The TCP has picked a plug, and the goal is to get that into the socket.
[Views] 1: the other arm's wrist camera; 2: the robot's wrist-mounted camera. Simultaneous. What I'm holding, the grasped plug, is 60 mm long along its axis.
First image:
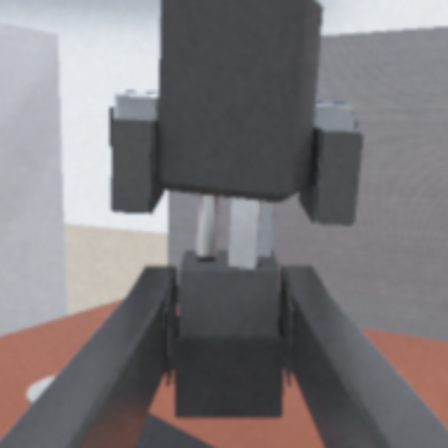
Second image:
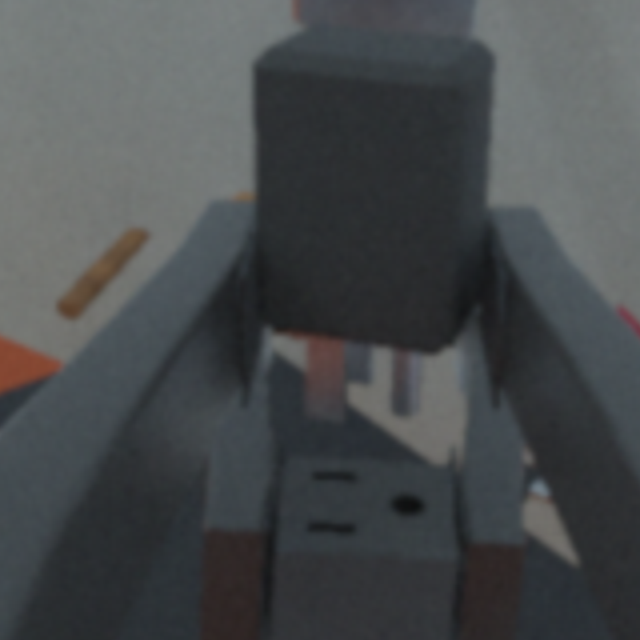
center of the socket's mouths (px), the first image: (228, 259)
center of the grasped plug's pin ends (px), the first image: (229, 259)
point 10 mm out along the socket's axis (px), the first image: (228, 222)
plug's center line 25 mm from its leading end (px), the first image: (235, 152)
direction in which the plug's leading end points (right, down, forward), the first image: [-0.06, 0.97, 0.25]
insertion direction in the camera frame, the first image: [0.00, 0.97, 0.24]
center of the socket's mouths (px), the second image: (368, 502)
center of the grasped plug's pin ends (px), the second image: (370, 406)
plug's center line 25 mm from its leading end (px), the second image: (373, 264)
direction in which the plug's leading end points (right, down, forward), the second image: [-0.03, 0.94, 0.34]
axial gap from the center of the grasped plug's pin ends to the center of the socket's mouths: 5.0 mm
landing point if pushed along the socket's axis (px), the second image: (368, 432)
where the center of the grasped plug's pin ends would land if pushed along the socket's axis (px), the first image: (229, 279)

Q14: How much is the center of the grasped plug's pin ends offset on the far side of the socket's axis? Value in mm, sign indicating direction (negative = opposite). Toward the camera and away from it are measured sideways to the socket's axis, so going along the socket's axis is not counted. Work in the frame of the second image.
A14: +19.1

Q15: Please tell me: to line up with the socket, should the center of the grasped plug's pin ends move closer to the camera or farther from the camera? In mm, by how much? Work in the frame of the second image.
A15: 19.1 mm closer

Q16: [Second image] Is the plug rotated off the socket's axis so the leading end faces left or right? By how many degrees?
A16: 3.2 deg right

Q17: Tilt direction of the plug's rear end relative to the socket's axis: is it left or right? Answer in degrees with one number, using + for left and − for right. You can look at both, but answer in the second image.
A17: +3.2

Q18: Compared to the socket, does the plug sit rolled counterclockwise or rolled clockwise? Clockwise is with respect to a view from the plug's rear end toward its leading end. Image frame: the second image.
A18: clockwise
